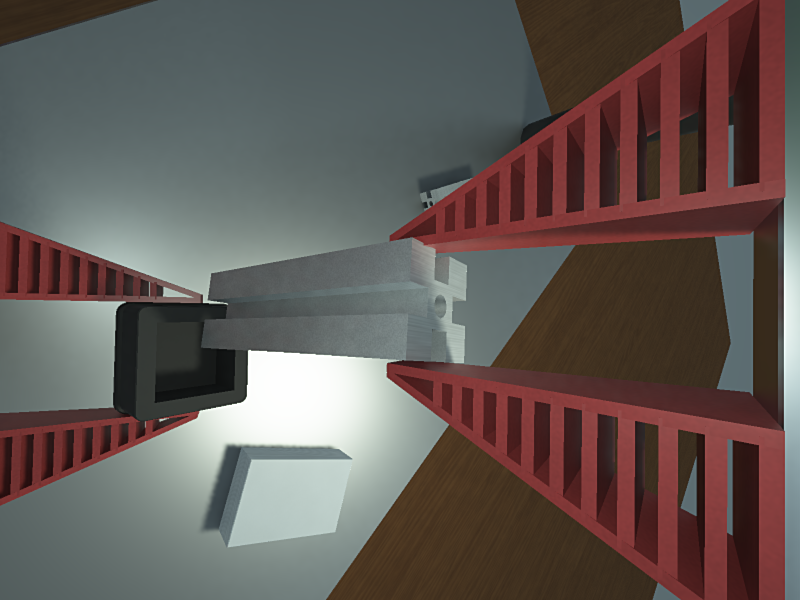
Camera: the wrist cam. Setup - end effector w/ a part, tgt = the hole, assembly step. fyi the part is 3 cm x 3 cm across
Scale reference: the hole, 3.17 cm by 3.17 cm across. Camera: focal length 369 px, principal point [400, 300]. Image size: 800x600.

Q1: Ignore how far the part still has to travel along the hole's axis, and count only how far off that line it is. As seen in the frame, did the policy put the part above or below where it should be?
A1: Above

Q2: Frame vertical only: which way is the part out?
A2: Toward the top

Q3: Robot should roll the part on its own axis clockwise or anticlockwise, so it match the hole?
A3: anticlockwise

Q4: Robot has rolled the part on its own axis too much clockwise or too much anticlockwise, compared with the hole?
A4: clockwise

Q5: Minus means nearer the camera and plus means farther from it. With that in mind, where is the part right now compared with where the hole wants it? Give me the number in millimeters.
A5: +8.0 mm

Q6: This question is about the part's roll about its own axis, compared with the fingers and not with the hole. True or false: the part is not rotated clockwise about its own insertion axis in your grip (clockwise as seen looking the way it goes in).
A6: False

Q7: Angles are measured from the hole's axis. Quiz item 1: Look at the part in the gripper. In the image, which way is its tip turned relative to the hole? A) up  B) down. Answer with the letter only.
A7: B

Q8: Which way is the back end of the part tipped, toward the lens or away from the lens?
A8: Away from the lens

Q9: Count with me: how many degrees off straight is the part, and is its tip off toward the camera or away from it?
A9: 3 degrees, toward the camera.
